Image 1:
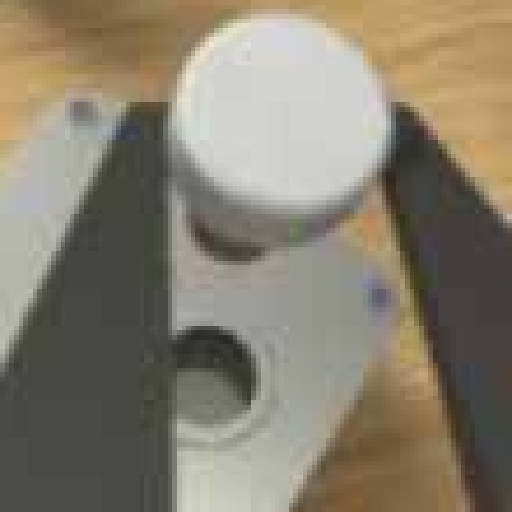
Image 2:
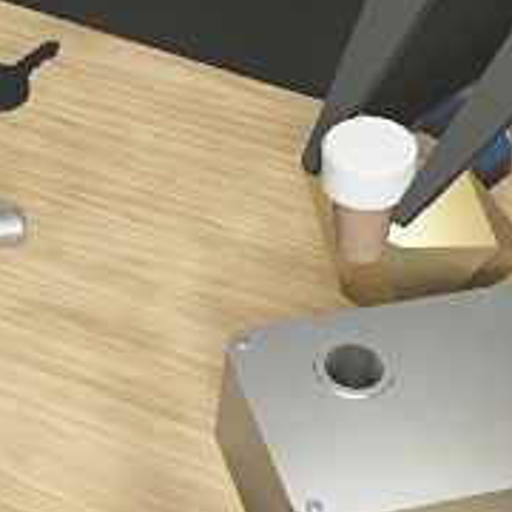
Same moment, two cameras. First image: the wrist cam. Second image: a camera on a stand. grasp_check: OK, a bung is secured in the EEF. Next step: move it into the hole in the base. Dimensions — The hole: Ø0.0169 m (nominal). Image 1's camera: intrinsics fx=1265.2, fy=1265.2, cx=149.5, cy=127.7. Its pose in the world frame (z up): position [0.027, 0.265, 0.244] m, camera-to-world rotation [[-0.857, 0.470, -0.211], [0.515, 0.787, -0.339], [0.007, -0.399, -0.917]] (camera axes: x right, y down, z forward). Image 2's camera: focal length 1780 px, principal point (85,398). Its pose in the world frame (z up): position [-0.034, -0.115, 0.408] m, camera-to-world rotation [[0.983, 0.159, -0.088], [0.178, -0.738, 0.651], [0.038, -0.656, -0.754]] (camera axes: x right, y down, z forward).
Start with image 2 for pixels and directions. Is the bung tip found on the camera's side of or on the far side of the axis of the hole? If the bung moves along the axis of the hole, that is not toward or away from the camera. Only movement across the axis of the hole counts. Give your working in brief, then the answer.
Image 2: lower end at (361,247), hole at (353,366)
Image 1: lower end at (233,217), hole at (206,376)
Let g be the gap along the axis, d the offset away from image 2's camera, and s the offset to the right in image 2
s ≈ -5.0 mm
In image 2 it looks 30.3 mm out along the axis: 0.69 g + 0.73 d + 0.01 s = 30.3
In image 1 it looks 20.2 mm out along the axis: 0.22 g - 0.75 d - 0.63 s = 20.2
Solving: g = 51.9 mm, d = -7.5 mm
Answer: camera's side
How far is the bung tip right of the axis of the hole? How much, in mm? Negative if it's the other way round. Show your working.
Lower end at (361,247), hole at (353,366)
Gap along the axis ≈ 52.1 mm
Pushed straight in, it lands at (332,381)
Its miss has a component of 17.9 px left
Scale that way ≈ 3.6 px/mm
Offset = 17.9 / 3.6 = 5.0 mm
Answer: -5.0
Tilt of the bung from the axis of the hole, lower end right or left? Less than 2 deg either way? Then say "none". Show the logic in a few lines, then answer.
Lower end at (361,247)
30 mm back along its center line: (368,154)
If it were straight, that would be at (380,159)
The difference has a component of 12.1 px left
At about 4.12 px/mm, that's 12.1 / 4.12 = 2.9 mm
Its tail end leans asin(2.9 / 30) = 6° that way, so its lower end points right
Answer: right
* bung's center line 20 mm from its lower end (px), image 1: (263,157)
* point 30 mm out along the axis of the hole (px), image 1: (216,329)
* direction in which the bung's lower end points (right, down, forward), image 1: [-0.11, 0.41, 0.91]
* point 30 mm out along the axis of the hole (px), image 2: (370,292)
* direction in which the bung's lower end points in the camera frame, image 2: [0.05, 0.70, 0.71]
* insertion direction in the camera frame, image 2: [-0.04, 0.66, 0.75]
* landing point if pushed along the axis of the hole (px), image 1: (212,322)
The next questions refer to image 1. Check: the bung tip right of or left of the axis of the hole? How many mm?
right, 1.1 mm
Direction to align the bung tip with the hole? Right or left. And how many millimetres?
left, 1.1 mm
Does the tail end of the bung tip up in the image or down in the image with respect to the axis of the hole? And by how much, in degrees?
up, 1 deg
